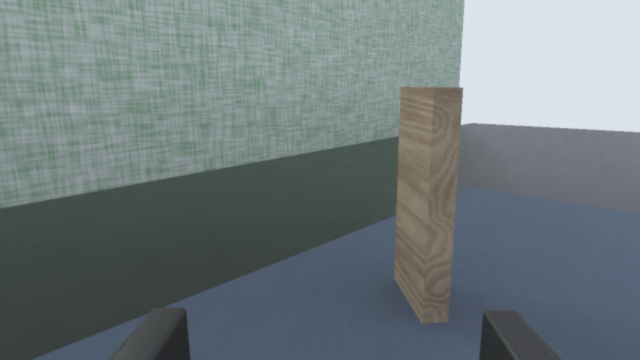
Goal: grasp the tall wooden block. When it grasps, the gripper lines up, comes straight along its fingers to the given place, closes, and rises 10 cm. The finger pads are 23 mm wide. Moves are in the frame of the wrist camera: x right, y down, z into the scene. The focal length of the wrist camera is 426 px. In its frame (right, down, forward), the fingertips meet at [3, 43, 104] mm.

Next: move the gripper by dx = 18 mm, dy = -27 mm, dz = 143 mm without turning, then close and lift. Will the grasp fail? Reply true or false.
true

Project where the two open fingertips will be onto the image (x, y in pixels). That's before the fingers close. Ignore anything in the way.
[295, 207] and [416, 207]

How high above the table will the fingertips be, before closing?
60 mm
